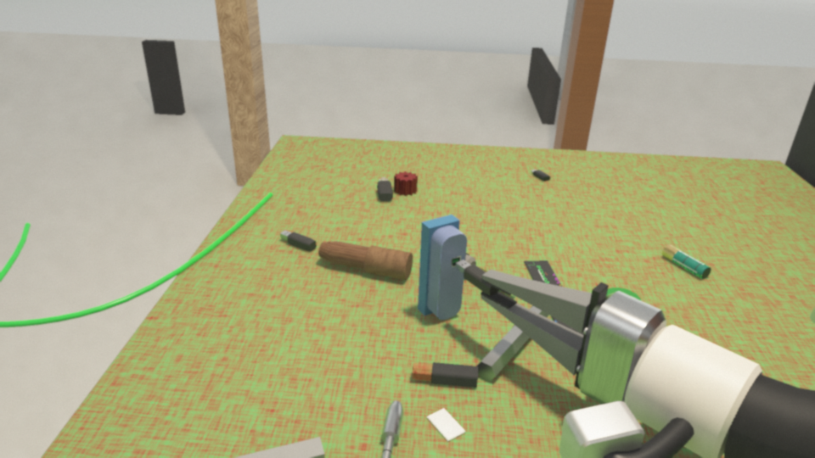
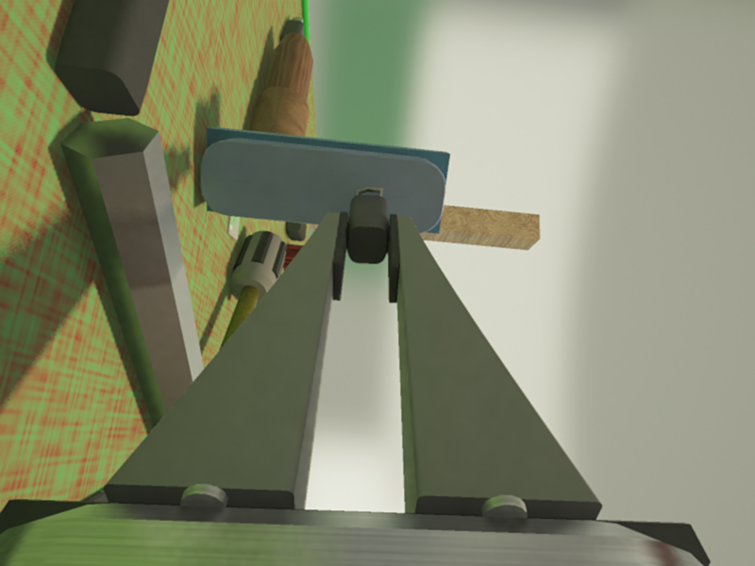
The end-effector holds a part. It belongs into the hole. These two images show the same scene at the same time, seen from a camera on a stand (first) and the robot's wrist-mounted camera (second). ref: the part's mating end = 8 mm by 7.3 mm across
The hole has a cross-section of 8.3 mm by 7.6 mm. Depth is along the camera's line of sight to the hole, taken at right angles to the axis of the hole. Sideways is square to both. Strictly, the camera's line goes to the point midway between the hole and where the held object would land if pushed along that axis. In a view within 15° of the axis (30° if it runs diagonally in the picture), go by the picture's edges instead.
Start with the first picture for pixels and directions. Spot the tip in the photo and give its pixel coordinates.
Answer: [459, 264]

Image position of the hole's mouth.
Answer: [455, 261]

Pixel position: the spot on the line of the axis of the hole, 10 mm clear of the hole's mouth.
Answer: [462, 267]

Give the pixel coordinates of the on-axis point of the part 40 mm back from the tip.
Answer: [492, 287]

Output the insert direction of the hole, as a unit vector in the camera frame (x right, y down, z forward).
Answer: [-0.51, -0.43, 0.75]

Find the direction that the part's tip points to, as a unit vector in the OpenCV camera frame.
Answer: [-0.59, -0.41, 0.70]

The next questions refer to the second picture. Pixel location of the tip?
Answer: [368, 203]

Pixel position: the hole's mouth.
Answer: [368, 201]

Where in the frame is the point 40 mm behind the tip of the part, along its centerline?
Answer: [367, 242]

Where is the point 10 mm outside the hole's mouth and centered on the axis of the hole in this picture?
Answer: [368, 205]

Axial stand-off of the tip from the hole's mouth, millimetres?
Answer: 5 mm

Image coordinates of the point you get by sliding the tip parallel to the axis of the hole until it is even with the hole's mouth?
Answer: [368, 201]

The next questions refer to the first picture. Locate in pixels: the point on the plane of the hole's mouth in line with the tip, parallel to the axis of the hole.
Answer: [455, 261]

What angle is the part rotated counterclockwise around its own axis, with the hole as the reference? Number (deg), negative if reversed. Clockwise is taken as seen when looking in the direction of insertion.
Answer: +3.1

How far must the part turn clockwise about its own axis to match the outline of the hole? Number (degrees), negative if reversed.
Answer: +3.1

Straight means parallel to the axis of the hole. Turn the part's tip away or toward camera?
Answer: away
